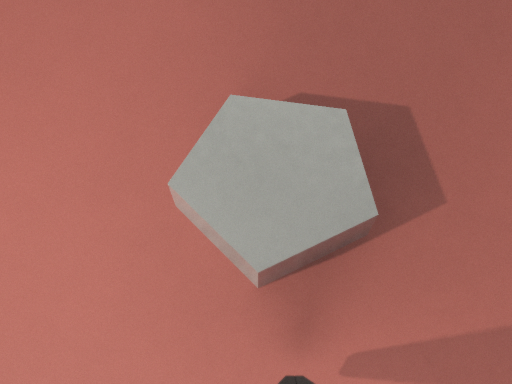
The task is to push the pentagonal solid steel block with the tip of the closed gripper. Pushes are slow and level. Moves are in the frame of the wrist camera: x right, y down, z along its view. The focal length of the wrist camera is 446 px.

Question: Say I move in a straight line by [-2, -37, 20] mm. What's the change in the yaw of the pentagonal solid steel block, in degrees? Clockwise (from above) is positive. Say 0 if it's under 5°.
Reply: 0

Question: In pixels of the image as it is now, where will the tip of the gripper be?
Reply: [282, 241]

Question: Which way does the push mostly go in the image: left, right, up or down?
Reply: up
